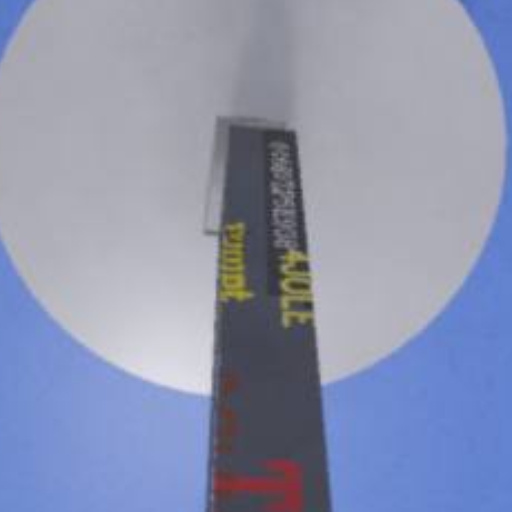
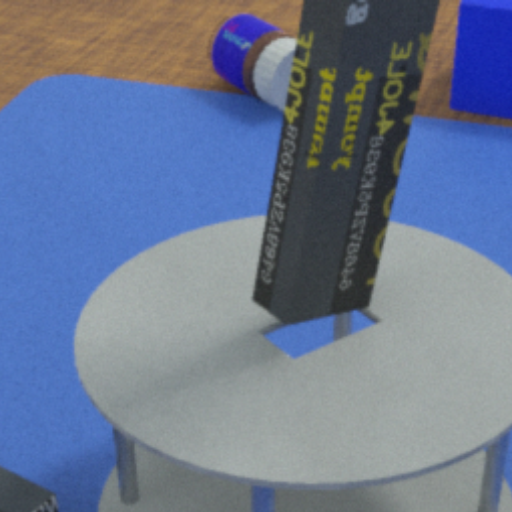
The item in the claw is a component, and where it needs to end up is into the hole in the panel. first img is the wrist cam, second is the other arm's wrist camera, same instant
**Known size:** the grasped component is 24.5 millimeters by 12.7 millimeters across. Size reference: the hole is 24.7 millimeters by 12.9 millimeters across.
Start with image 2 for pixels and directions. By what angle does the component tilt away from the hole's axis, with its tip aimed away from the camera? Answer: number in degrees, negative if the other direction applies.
-7
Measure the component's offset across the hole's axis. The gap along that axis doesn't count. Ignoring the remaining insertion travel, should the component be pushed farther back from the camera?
No.
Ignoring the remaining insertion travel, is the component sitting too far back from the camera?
Yes.
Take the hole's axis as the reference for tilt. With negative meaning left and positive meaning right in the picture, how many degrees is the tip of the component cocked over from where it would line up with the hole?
-9°
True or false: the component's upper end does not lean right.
false
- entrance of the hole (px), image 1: (243, 179)
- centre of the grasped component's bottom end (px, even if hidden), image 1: (256, 182)
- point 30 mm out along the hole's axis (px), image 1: (248, 233)
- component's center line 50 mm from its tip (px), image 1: (258, 345)
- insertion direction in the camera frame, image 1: [-0.03, -0.40, 0.91]
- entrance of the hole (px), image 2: (320, 325)
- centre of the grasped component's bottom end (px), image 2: (310, 305)
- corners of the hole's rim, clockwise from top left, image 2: (259, 331), (344, 295), (380, 320), (294, 357)
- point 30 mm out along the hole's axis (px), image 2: (323, 206)
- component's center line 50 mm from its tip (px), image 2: (355, 84)
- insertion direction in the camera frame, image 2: [0.02, 0.76, 0.65]
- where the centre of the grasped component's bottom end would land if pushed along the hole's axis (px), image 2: (310, 322)
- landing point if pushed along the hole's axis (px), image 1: (255, 175)
